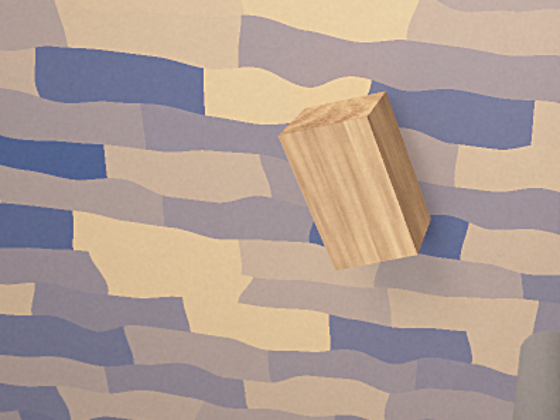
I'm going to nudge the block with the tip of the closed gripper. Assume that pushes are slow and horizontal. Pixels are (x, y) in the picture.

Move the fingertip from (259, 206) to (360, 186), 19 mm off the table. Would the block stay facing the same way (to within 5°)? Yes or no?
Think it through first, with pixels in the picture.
In the picture, it goes mostly right.
The center of mass is at (360, 180). Projected to the push's height, it's at (356, 187).
The push's line passes through the center of mass.
Pushing right, through the center of mass, slides it with almost no turn.
Answer: Yes
